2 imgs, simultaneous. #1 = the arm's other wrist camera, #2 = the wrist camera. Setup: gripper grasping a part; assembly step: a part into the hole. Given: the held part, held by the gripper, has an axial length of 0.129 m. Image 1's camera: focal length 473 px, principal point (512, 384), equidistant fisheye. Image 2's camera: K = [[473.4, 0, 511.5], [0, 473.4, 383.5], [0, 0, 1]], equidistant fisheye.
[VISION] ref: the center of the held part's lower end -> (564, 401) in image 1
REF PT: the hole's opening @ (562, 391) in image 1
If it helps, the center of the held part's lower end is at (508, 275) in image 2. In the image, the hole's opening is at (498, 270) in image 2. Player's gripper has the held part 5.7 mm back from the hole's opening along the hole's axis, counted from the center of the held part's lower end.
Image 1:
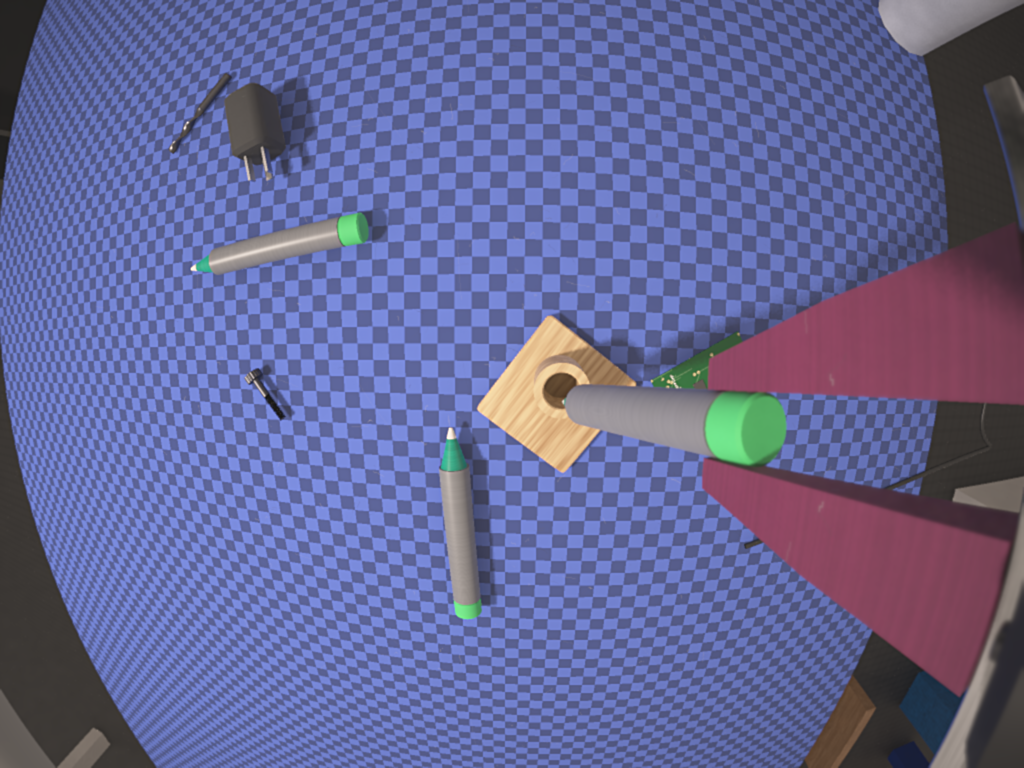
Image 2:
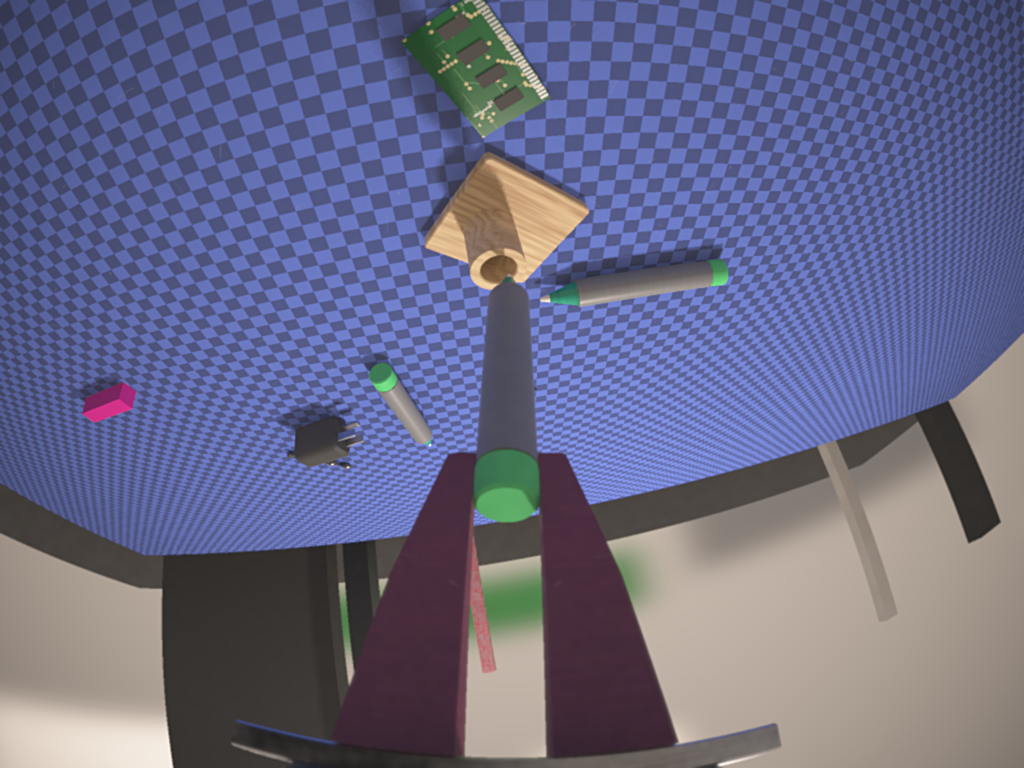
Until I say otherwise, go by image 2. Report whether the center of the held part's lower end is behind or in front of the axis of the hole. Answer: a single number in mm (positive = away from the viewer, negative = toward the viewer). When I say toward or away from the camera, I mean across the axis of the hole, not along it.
-0.4
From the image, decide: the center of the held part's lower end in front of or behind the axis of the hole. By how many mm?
In front, 0.4 mm
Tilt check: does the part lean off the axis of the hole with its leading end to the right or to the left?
Right
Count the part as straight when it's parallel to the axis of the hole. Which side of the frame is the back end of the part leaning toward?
Left
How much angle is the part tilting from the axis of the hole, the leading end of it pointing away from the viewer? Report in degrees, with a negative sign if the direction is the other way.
19
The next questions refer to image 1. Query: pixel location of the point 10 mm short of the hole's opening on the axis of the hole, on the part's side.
(563, 395)
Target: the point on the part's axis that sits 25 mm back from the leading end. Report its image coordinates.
(586, 404)
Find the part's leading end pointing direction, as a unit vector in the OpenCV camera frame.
[-0.26, -0.02, 0.97]
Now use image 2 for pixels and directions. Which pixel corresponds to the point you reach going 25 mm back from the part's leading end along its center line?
(508, 302)
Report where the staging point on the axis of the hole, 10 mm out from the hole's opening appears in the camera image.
(502, 284)
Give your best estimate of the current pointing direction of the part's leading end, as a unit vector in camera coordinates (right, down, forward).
[0.00, -0.64, 0.77]
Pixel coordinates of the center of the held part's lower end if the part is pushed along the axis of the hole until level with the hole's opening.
(506, 267)
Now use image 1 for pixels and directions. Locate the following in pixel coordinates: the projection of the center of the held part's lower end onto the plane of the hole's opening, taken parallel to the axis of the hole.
(563, 399)
